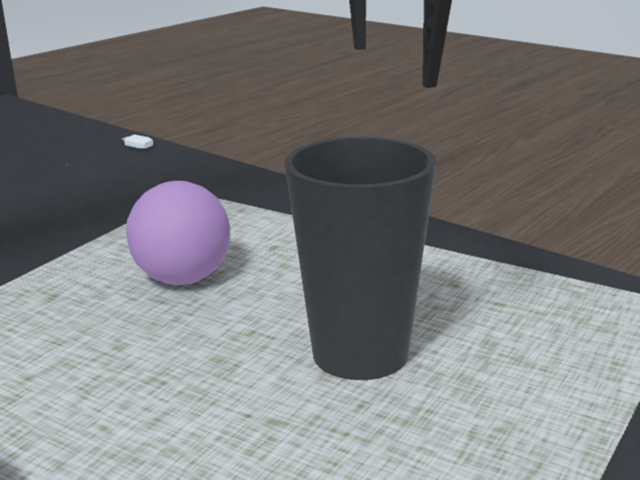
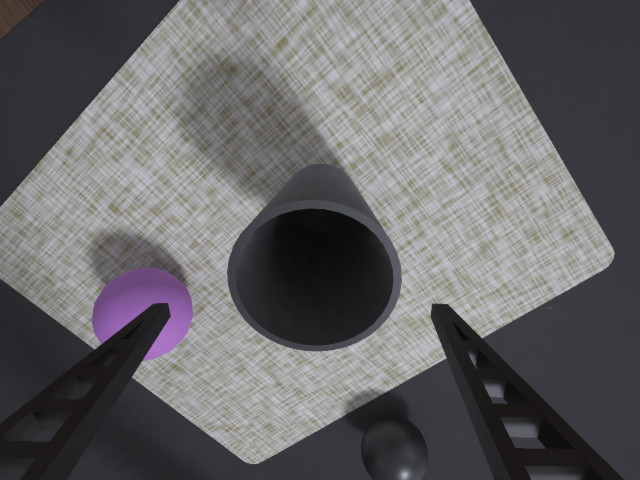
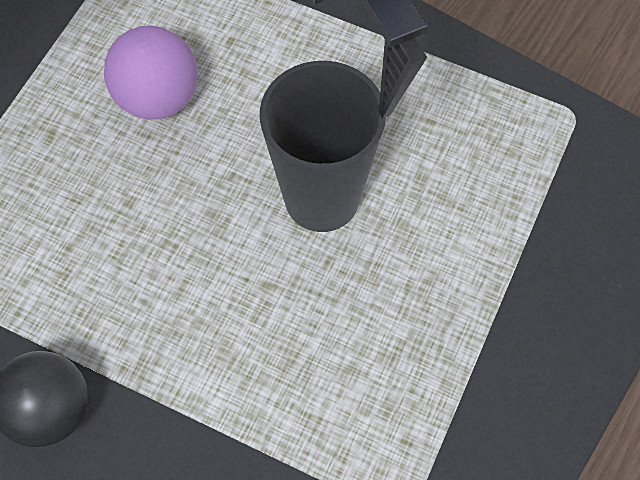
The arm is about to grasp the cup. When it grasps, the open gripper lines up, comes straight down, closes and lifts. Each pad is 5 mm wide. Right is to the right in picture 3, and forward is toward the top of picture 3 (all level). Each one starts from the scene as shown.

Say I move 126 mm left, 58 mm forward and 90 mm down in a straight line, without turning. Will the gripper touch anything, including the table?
Yes.

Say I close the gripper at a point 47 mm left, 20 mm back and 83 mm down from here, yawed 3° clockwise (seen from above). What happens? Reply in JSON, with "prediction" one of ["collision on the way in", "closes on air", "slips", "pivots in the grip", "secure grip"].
{"prediction": "slips"}
